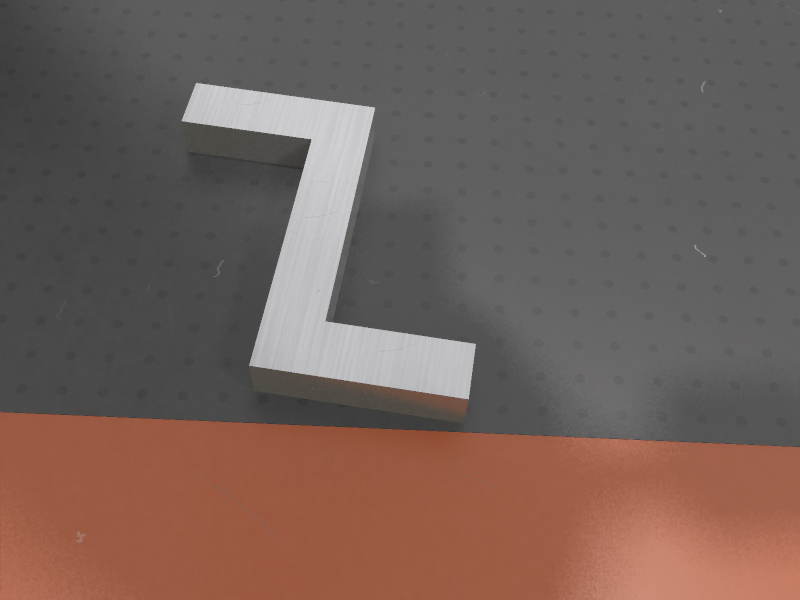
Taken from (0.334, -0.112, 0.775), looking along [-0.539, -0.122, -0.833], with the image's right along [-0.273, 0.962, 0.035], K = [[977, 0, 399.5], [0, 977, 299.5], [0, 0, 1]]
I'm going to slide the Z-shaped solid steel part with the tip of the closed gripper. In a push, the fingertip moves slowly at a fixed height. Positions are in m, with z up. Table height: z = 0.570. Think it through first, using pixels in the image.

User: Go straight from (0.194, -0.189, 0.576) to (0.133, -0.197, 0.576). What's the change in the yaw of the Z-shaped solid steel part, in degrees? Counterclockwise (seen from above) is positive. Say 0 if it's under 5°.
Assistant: Center of mass: (318, 239)
Path: (232, 221) to (284, 57)
Looking along the push, its line passes 0.023 m left of the center of mass.
Pushing on the left turns it clockwise.
Answer: -16
